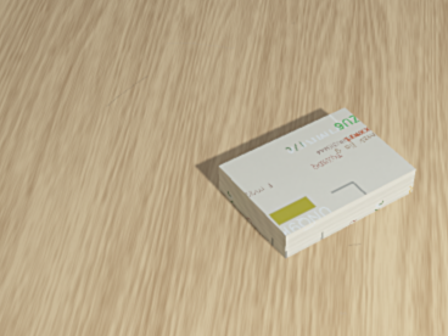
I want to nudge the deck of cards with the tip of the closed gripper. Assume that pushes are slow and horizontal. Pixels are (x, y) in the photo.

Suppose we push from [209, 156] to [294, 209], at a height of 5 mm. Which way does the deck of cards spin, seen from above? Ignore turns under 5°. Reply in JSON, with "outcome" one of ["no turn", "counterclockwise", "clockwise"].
{"outcome": "counterclockwise"}
